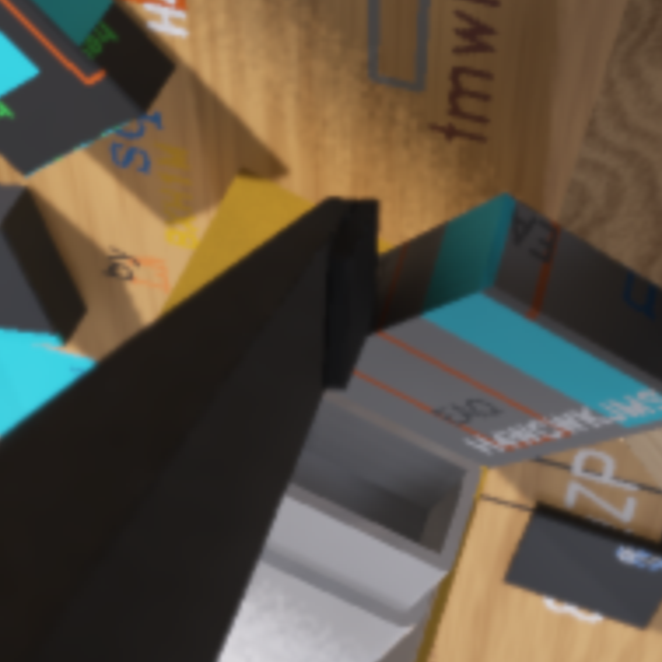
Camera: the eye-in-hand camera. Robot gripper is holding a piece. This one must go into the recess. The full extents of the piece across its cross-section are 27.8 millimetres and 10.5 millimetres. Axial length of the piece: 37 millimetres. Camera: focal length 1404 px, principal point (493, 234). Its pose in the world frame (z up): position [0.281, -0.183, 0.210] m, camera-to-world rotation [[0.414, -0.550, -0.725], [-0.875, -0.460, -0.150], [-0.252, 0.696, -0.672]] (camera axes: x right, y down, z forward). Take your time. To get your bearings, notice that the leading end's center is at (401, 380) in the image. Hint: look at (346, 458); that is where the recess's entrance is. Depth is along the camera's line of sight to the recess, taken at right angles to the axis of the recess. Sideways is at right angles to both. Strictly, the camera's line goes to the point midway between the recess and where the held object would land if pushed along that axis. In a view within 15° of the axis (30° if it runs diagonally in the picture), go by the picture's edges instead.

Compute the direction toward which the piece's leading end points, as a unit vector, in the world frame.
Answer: [-0.94, 0.28, -0.18]
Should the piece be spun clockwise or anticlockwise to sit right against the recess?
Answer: clockwise
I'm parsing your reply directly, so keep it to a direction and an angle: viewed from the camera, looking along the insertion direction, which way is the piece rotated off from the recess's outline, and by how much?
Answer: counterclockwise 8°
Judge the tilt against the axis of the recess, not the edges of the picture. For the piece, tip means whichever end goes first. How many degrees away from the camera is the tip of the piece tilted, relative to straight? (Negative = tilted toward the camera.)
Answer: 7°
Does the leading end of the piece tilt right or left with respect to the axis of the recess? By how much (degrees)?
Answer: 18 degrees left
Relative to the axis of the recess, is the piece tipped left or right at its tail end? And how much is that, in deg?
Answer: 18 degrees right
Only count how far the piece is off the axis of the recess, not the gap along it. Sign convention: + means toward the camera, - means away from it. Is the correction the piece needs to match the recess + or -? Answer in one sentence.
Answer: The correction is +.
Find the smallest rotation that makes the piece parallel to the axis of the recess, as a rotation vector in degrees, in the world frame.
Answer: [0, 10, 16]
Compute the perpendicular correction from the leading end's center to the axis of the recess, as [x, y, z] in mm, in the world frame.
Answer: [0.0, 0.0, 2.4]
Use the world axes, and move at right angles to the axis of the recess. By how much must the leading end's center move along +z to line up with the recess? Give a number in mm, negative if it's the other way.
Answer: +2
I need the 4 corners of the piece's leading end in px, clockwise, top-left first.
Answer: (317, 295), (499, 391), (481, 460), (292, 367)
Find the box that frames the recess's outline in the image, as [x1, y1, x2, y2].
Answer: [215, 364, 468, 555]
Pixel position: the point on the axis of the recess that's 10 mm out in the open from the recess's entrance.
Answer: (375, 421)
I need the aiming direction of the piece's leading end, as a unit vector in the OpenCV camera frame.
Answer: [-0.59, 0.27, 0.76]
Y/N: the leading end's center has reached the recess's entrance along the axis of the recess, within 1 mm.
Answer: No
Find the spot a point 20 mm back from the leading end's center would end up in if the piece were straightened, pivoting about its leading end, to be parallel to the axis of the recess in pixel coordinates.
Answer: (471, 288)
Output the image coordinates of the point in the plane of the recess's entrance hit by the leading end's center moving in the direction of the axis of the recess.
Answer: (352, 442)
